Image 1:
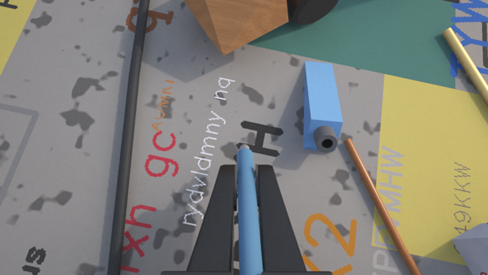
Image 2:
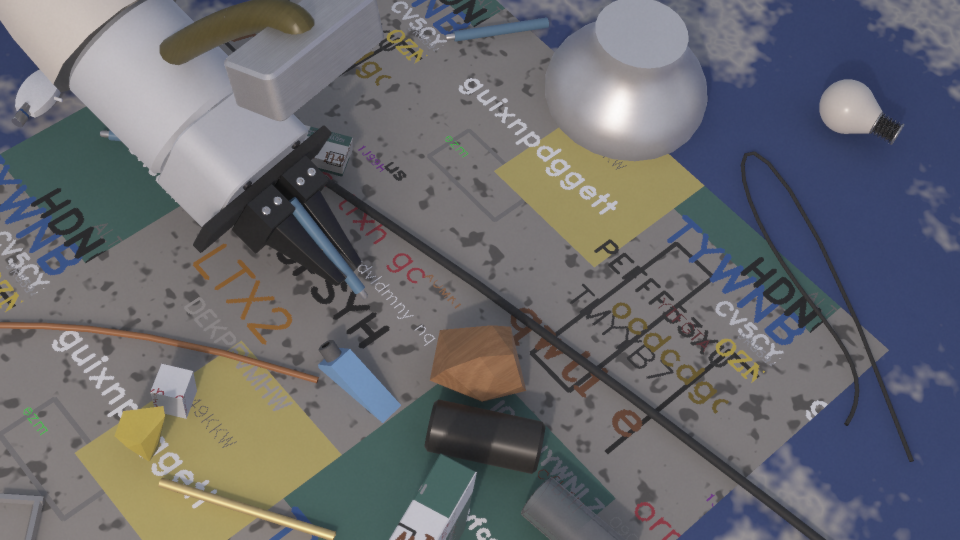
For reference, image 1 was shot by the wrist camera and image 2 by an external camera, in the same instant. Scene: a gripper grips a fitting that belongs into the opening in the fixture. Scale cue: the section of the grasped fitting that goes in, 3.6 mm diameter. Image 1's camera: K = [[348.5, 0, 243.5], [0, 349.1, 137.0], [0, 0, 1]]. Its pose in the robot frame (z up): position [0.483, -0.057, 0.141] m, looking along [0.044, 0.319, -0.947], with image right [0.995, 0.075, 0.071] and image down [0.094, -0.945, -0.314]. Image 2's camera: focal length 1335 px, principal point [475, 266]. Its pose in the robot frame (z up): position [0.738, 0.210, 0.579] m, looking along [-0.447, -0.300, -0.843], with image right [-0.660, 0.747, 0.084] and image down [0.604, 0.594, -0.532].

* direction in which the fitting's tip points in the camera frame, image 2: [0.57, 0.77, 0.30]
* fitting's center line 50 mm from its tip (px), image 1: [250, 256]
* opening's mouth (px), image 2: [325, 344]
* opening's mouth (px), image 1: [327, 143]
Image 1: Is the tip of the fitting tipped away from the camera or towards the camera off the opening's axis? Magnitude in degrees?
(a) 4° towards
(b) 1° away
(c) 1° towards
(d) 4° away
a
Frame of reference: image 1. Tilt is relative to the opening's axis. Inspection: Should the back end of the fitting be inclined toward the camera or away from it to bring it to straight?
The back end should be inclined 4° toward the camera.
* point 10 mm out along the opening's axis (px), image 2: [314, 328]
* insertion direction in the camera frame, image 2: [0.50, 0.80, 0.34]
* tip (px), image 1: [244, 147]
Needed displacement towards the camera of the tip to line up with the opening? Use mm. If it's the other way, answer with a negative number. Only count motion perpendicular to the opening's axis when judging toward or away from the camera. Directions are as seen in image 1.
-7.5
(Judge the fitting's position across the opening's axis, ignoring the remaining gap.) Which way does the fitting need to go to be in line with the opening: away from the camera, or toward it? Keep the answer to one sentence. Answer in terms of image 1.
It needs to go away from the camera.
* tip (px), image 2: [366, 297]
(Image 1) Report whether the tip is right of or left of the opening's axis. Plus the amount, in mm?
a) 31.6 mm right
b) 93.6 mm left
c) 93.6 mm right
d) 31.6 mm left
d
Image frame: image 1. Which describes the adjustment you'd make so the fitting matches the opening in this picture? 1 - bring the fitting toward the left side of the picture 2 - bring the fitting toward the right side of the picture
2
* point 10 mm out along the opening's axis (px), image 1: [332, 157]
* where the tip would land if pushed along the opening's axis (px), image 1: [244, 142]
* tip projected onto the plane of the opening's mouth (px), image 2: [369, 303]
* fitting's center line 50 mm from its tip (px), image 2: [304, 218]
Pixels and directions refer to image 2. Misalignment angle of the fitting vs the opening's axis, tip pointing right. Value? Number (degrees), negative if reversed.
4
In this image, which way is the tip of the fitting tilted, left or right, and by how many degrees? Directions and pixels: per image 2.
Right, 4 degrees
